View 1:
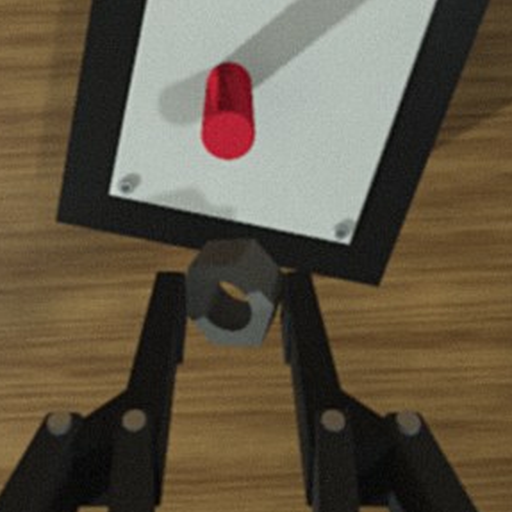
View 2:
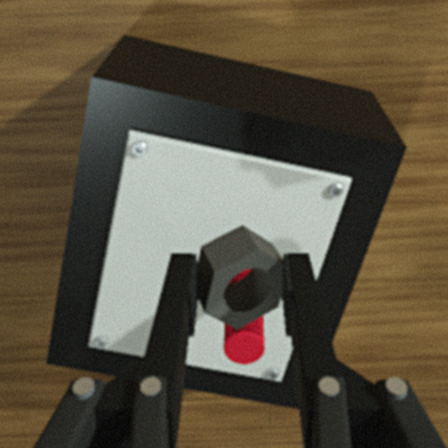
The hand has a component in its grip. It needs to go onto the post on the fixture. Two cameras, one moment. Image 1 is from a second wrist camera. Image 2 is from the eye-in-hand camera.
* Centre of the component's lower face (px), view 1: (242,277)
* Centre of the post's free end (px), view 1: (228,136)
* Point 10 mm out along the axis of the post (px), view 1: (227,152)
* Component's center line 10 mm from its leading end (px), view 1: (229,298)
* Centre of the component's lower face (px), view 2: (232,263)
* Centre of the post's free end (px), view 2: (244,349)
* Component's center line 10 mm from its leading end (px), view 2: (243,282)
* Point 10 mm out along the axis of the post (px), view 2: (244,372)
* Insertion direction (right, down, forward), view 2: [0.00, -0.34, 0.94]
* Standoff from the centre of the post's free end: 6.0 mm
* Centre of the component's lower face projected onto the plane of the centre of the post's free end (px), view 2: (232,251)
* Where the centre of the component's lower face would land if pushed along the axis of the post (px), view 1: (241,264)

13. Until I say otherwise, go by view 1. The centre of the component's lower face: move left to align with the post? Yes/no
Yes

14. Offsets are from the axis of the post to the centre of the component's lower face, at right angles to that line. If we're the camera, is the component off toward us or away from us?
away from us

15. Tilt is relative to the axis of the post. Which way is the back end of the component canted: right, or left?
It's canted left.

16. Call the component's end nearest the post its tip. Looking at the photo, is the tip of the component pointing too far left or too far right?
It's pointing too far right.

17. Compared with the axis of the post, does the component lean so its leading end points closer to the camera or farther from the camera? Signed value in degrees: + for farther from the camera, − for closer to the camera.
+1

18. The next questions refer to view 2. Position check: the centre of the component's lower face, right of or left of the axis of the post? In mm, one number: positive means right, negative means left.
-4.2

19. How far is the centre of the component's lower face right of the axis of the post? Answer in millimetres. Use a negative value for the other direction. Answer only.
-4.2
